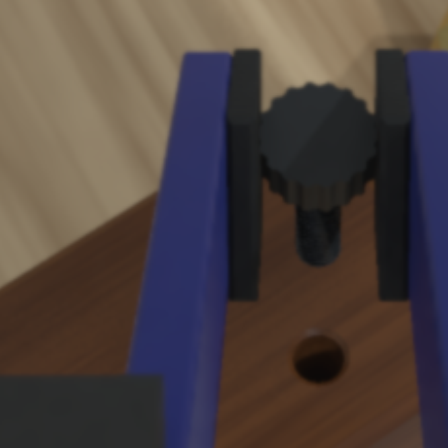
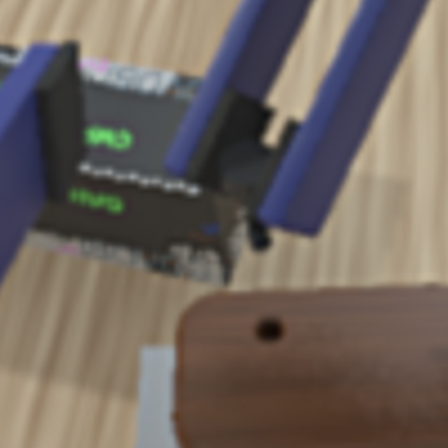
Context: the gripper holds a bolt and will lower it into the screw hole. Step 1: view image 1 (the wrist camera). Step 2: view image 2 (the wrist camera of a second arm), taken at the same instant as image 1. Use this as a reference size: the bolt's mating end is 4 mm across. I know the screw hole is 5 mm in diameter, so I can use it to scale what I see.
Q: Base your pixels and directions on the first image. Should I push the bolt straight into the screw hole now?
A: Yes. It's lined up and straight, so guide it straight in.
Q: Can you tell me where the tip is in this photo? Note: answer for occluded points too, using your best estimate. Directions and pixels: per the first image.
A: (318, 247)
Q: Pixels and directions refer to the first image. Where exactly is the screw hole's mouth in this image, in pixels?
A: (318, 356)
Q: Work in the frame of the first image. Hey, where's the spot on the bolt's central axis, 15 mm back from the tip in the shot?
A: (318, 161)
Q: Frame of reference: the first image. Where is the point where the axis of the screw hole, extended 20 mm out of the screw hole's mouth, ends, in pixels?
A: (318, 262)
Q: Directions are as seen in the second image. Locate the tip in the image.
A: (260, 244)
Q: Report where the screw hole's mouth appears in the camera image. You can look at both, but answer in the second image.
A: (269, 329)
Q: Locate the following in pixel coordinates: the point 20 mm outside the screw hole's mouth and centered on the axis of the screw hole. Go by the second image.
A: (261, 257)
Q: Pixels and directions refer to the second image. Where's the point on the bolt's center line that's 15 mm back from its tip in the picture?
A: (252, 181)
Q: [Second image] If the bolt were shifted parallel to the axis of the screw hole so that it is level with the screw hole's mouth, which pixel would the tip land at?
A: (270, 328)
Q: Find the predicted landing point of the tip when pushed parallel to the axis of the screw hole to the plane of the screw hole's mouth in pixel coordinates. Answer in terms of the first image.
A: (318, 358)
